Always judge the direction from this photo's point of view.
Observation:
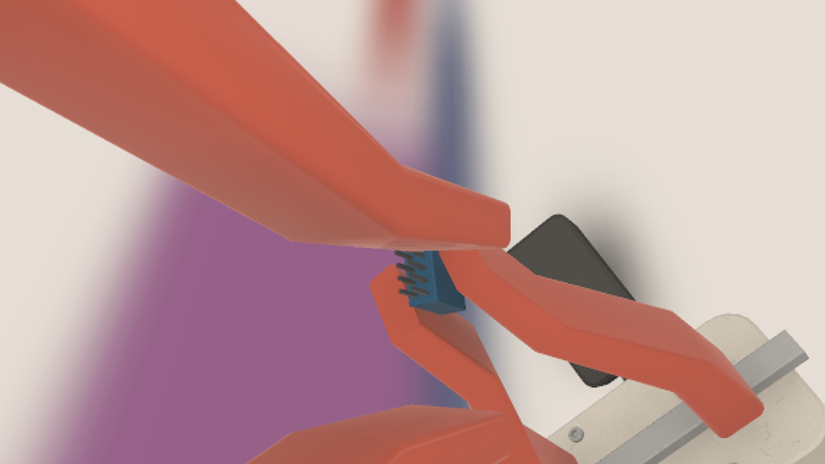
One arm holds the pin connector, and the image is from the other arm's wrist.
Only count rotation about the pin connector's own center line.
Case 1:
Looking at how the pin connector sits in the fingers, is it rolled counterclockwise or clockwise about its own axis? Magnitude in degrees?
Clockwise, 27.3 degrees
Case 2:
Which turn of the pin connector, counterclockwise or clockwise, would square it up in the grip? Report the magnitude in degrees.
Counterclockwise, 27.3 degrees
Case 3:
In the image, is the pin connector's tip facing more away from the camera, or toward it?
Toward
